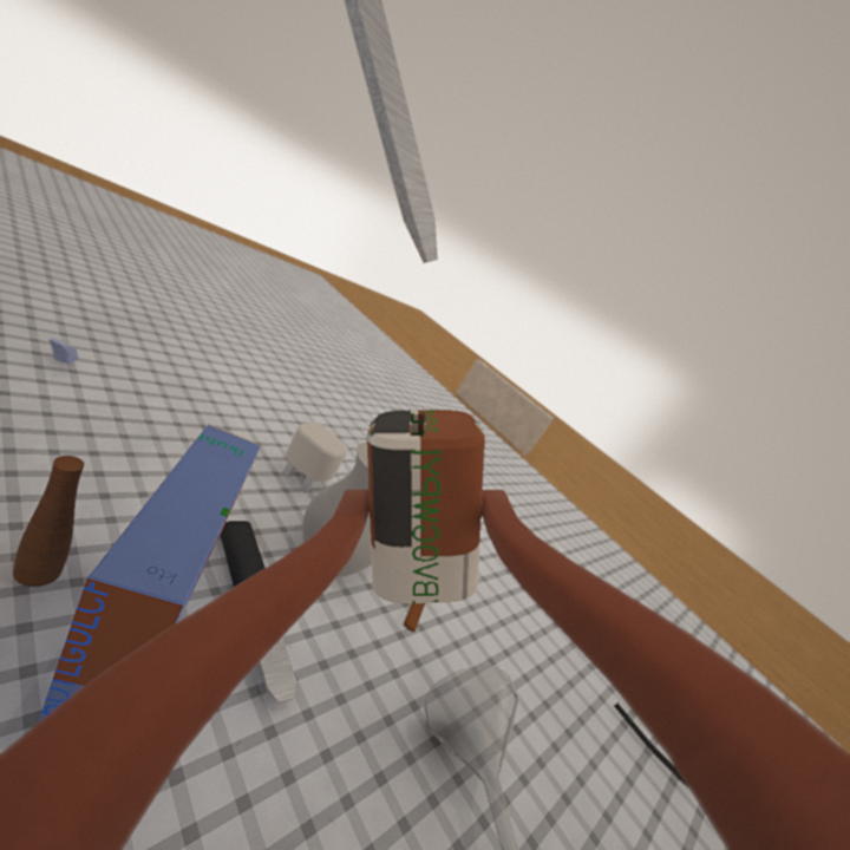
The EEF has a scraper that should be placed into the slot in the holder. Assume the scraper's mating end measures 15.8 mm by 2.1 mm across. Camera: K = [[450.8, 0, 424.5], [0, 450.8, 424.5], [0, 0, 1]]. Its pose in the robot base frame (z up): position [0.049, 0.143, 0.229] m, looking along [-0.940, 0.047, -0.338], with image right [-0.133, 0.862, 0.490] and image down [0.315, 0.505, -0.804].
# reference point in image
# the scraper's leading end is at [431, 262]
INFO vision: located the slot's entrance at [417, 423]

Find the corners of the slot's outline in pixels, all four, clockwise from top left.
[410, 412], [423, 412], [426, 435], [411, 435]

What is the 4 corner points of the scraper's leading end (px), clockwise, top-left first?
[422, 264], [428, 262], [438, 260], [433, 261]

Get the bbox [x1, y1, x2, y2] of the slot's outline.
[410, 412, 426, 435]

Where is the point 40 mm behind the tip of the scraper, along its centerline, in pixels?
[370, 25]

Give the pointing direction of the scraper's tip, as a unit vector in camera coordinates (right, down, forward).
[0.27, 0.91, 0.31]

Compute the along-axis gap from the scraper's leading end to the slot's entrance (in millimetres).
35 mm

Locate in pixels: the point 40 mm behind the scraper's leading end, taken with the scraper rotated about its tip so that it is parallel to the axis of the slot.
[433, 16]

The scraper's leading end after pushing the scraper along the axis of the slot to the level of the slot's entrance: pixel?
[429, 427]

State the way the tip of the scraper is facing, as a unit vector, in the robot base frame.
[-0.04, 0.70, -0.71]

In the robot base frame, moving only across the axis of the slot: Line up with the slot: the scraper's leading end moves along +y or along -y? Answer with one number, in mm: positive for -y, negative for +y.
3

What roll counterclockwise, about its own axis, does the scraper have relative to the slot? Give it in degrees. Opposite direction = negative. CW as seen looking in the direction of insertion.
-18

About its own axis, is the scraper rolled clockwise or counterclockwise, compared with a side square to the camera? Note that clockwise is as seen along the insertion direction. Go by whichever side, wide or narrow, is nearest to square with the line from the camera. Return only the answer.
clockwise

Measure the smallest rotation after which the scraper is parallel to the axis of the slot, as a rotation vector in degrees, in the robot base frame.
[-15, -2, -1]

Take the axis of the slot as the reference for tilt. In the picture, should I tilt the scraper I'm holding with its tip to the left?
Yes

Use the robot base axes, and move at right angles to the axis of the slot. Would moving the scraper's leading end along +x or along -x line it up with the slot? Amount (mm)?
-x, 2 mm

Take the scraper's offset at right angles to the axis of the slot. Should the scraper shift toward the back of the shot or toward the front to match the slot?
Toward the back

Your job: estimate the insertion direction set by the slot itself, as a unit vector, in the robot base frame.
[0.00, 0.49, -0.87]
